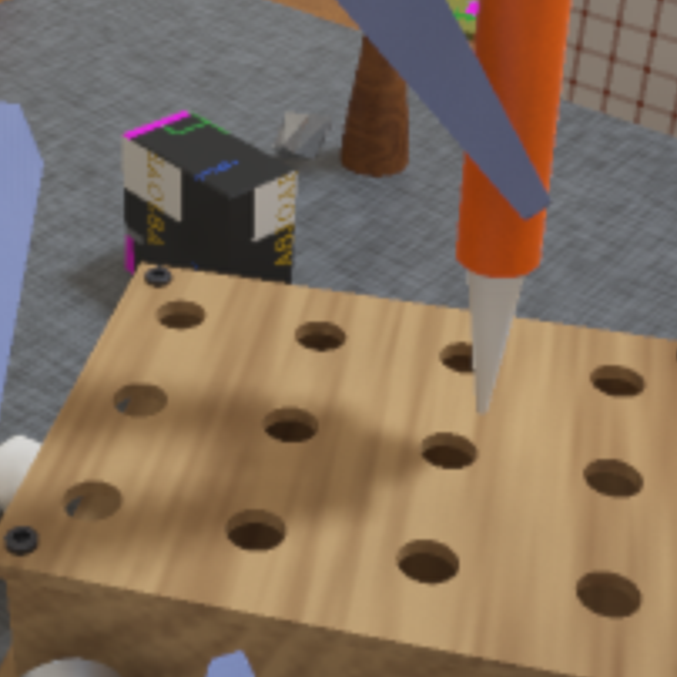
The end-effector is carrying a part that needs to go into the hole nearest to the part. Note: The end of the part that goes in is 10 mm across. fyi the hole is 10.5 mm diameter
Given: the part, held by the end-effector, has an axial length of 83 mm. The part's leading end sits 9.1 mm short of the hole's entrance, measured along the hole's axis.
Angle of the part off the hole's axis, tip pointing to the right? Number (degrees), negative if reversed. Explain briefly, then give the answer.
Tip at (481, 411)
50 mm back along its center line: (508, 148)
If it were straight, that would be at (517, 164)
The difference has a component of 10.8 px to the left
At about 6.38 px/mm, that's 10.8 / 6.38 = 1.7 mm
Its top leans asin(1.7 / 50) = 2° that way, so its tip points to the right
Final answer: +2
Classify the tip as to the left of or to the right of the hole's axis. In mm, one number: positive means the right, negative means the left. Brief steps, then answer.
Tip at (481, 411), hole at (448, 450)
Gap along the axis ≈ 9.1 mm
Pushed straight in, it lands at (475, 450)
Its miss has a component of 27.1 px to the right
Scale that way ≈ 5.6 px/mm
Offset = 27.1 / 5.6 = 4.8 mm
Final answer: +4.8
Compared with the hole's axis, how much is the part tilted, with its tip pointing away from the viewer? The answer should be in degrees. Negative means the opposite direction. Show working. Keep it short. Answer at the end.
Tip at (481, 411)
50 mm back along its center line: (508, 148)
If it were straight, that would be at (517, 164)
The difference has a component of 16.3 px away from the viewer
At about 2.95 px/mm, that's 16.3 / 2.95 = 5.5 mm
Its top leans asin(5.5 / 50) = 6° that way, so its tip points toward the viewer
Final answer: -6
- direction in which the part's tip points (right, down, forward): [0.01, 0.88, 0.48]
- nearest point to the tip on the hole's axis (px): (453, 411)
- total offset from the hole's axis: 5.0 mm
